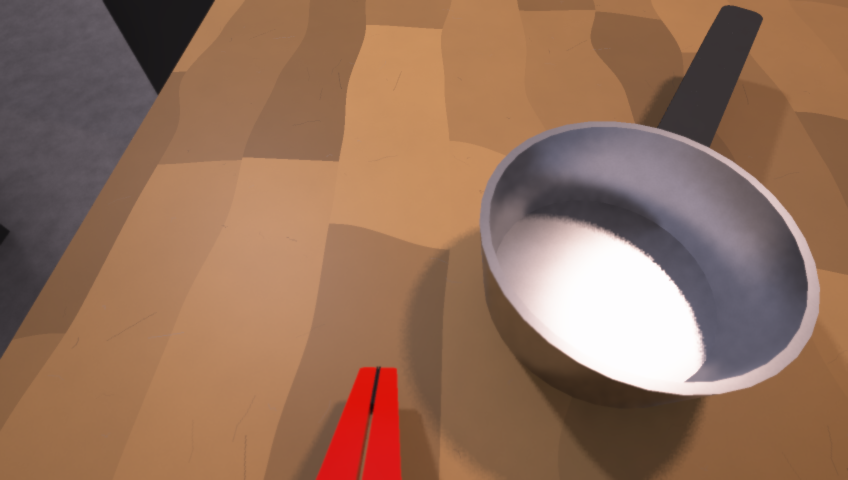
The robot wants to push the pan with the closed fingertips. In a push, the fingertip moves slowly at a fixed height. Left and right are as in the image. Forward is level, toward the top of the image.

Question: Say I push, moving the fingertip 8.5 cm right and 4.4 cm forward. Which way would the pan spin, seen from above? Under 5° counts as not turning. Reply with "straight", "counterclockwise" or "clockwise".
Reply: straight
